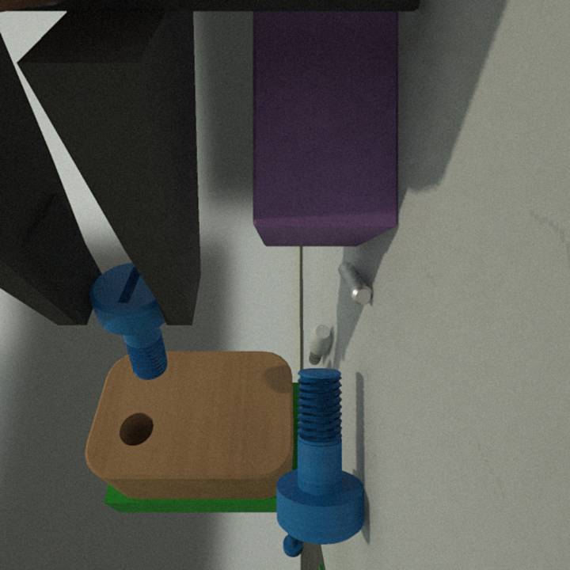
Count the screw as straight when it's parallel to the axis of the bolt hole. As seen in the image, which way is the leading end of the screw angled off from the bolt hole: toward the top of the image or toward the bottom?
bottom
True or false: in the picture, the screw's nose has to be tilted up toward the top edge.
True
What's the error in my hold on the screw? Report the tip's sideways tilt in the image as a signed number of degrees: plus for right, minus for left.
-4°
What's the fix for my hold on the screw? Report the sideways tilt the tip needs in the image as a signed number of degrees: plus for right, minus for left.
4°
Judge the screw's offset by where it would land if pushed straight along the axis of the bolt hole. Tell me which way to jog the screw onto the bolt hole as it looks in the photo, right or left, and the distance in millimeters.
Left, 7.7 millimeters
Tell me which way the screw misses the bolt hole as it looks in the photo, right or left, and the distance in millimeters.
Right, 7.7 millimeters
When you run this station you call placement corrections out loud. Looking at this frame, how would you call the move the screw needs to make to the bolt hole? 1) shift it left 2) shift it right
1
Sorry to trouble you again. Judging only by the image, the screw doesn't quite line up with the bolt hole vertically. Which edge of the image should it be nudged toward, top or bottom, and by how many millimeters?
Bottom, 14.5 mm
